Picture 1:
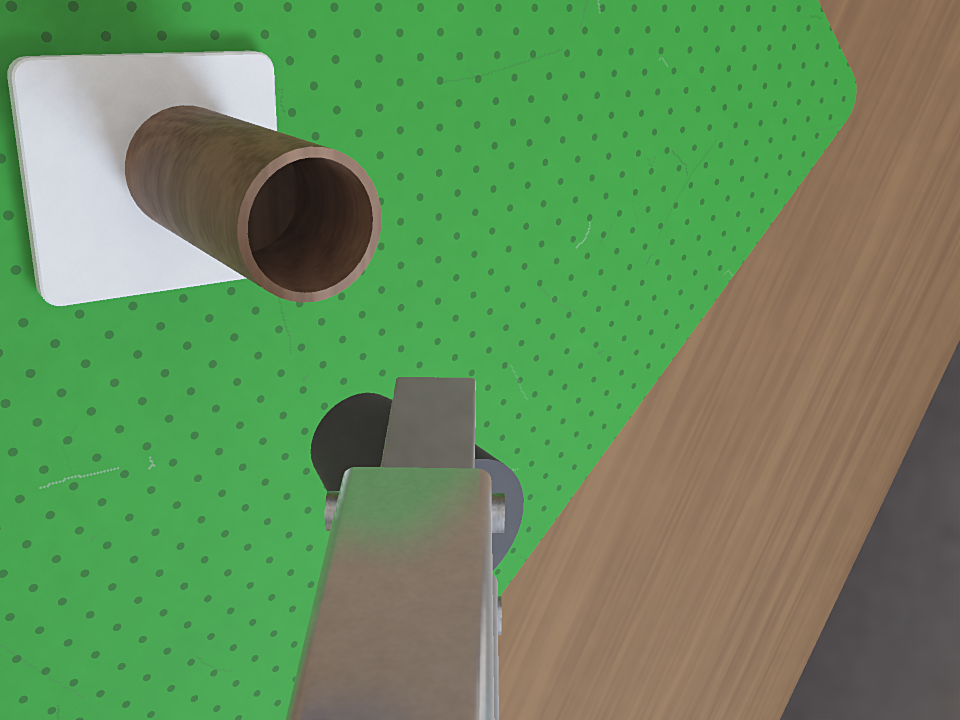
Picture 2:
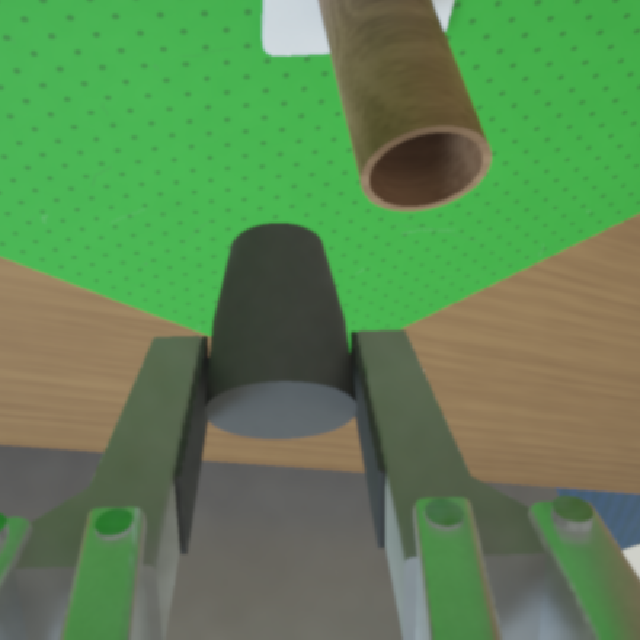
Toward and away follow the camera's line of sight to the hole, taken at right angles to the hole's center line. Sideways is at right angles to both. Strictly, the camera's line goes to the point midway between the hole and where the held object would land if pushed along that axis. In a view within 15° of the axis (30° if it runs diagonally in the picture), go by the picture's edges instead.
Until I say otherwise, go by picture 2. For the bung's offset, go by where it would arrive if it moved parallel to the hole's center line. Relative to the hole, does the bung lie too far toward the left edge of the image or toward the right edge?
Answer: It lies too far toward the left edge.
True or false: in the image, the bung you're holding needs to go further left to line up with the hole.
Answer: False
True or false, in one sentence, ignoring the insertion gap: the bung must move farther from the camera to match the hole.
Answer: True, it must move farther from the camera.
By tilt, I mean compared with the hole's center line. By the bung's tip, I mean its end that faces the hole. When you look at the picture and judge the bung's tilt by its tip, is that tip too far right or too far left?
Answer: The tip is too far right.
